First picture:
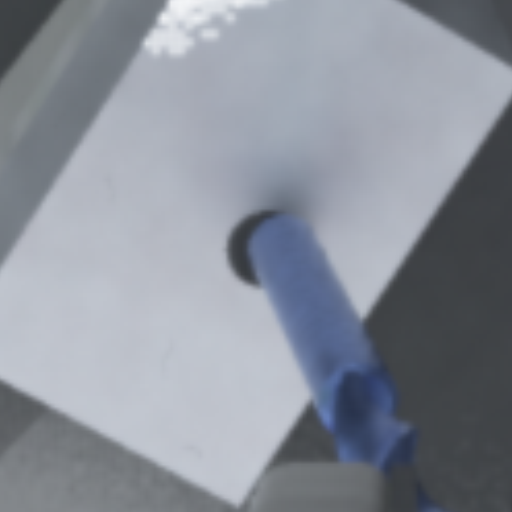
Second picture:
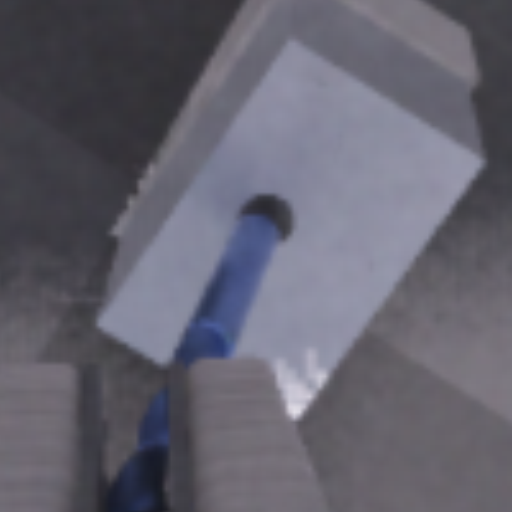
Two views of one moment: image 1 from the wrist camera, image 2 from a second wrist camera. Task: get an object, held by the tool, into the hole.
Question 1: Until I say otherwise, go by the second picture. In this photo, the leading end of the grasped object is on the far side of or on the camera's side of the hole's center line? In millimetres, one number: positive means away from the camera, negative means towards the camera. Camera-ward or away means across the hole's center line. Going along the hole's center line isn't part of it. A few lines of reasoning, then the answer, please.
The second picture: leading end at (256, 234), hole at (266, 220)
The first picture: leading end at (282, 246), hole at (267, 249)
Let g be the gap along the axis, d the offset away from the second picture's camera, and s the offset to the right in the second picture
s ≈ -0.8 mm
In the second picture it looks 1.4 mm out along the axis: 0.36 g + 0.93 d + 0.01 s = 1.4
In the first picture it looks -0.1 mm out along the axis: 0.35 g - 0.92 d - 0.17 s = -0.1
Solving: g = 1.6 mm, d = 0.9 mm
Final answer: 0.9
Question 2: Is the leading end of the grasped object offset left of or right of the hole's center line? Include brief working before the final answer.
Leading end at (256, 234), hole at (266, 220)
Gap along the axis ≈ 1.6 mm
Pushed straight in, it lands at (257, 228)
Its miss has a component of 8.7 px left
Scale that way ≈ 10.69 px/mm
Offset = 8.7 / 10.69 = 0.8 mm
Final answer: Left
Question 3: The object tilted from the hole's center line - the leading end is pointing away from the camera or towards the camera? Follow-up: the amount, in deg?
1 deg towards
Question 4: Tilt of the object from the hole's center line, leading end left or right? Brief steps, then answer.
Leading end at (256, 234)
50 mm back along its center line: (142, 492)
If it were straight, that would be at (227, 495)
The difference has a component of 85.9 px left
At about 14.41 px/mm, that's 85.9 / 14.41 = 6.0 mm
Its rear end leans asin(6.0 / 50) = 7° that way, so its leading end points right
Final answer: Right
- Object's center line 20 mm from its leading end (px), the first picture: (341, 366)
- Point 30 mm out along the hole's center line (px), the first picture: (290, 445)
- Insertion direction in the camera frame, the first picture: [-0.12, -0.27, 0.96]
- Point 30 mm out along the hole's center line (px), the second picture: (253, 354)
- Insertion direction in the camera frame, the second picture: [0.09, -0.27, 0.96]
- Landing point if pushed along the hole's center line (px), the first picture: (281, 237)
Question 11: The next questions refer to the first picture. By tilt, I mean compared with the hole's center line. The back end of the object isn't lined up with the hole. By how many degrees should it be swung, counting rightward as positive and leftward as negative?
-7°
